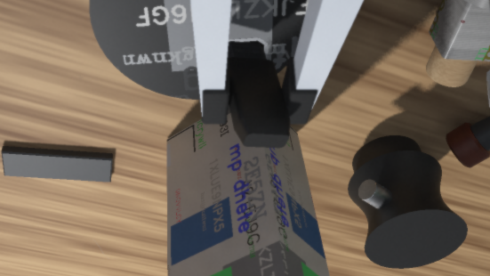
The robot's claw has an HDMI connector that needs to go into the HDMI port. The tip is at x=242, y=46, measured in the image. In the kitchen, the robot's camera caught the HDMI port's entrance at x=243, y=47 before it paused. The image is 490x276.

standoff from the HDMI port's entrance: 6 mm

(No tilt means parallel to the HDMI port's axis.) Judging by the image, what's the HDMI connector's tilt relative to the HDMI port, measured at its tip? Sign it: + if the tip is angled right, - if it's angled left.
-3°

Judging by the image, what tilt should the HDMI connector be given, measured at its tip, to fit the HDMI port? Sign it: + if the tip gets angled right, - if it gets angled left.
3°
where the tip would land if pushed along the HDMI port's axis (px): x=241, y=35
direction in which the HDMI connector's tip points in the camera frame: [-0.13, -0.78, 0.62]
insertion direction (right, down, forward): [-0.04, -0.70, 0.71]

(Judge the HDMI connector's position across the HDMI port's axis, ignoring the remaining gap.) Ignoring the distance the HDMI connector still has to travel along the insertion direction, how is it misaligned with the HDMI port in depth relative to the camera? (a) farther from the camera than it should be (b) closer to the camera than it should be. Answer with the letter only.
b

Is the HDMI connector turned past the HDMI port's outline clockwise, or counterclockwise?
clockwise

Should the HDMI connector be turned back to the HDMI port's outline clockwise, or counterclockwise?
counterclockwise
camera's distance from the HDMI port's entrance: 20.8 cm

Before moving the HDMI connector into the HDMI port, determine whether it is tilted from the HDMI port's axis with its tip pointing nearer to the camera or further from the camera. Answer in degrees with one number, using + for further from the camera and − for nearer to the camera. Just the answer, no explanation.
-8

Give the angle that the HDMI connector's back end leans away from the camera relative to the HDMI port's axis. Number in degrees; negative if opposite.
8
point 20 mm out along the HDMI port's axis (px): x=248, y=85
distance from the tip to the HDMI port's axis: 5 mm
